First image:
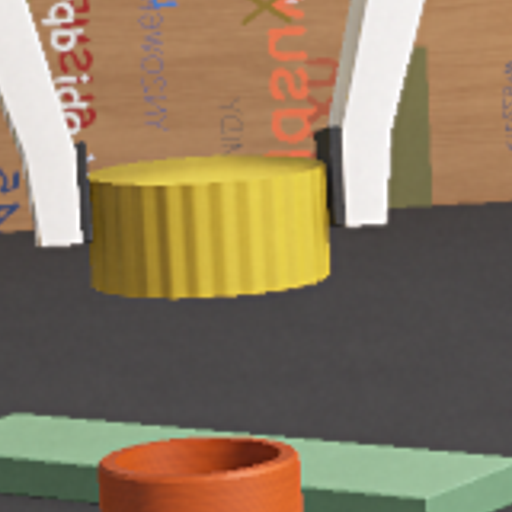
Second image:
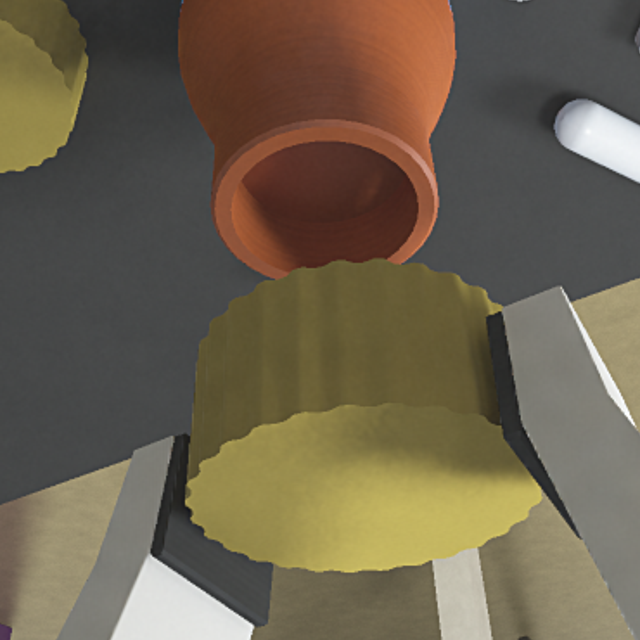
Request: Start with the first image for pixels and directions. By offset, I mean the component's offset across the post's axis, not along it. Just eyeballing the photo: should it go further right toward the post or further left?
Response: It should go further left.
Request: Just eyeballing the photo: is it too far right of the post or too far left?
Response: It's too far right.
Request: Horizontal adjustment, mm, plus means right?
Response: -4.4 mm
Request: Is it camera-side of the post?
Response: No.
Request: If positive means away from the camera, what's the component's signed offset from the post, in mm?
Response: +0.6 mm
